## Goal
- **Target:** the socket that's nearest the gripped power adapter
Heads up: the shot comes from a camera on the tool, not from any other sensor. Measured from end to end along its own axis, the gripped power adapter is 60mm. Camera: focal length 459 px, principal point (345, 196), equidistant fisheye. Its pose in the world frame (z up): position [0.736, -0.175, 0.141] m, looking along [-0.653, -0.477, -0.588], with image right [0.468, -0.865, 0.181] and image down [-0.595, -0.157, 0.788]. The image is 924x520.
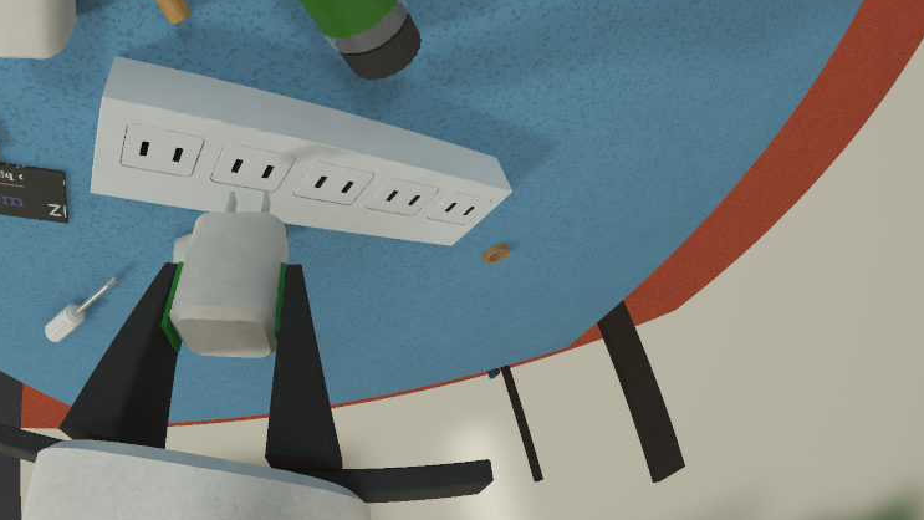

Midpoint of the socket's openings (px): (252, 169)
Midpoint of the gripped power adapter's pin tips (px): (250, 196)
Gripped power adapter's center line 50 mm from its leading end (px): (229, 310)
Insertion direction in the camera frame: [-0.18, -0.79, 0.59]
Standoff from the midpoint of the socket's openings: 13.1 mm
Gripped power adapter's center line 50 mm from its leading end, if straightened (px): (262, 324)
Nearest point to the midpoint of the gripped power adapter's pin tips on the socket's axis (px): (254, 196)
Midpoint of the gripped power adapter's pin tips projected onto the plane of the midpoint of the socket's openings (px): (249, 170)
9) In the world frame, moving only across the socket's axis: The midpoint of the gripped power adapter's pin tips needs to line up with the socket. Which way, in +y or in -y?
-y
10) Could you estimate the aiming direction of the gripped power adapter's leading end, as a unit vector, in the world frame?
[-0.10, -0.24, -0.96]
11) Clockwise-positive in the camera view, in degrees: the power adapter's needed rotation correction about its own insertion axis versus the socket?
27°
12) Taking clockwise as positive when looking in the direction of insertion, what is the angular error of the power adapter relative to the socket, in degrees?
-27°
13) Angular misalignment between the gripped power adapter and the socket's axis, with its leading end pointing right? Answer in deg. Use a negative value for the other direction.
11
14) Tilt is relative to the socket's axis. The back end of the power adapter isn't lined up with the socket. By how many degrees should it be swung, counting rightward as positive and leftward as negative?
+11°
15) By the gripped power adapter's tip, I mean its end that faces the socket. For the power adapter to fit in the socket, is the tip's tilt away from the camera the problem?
Yes
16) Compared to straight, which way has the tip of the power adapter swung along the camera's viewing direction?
Away from the camera
